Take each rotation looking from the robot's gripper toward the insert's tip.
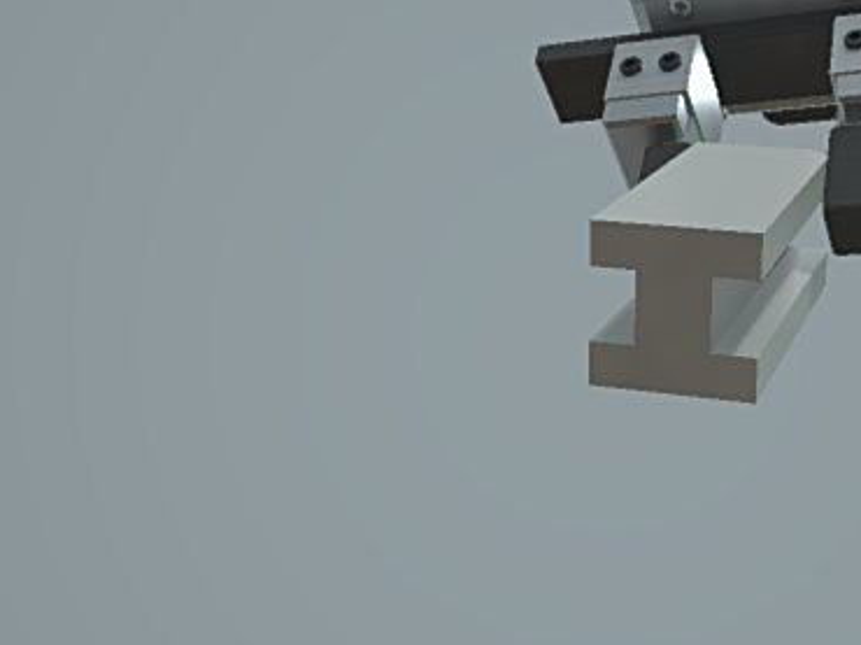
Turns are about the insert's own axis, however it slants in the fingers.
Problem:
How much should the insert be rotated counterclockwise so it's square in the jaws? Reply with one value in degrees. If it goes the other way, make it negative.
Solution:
-9
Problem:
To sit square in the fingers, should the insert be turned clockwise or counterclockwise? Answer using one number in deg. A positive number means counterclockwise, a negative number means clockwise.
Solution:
-9
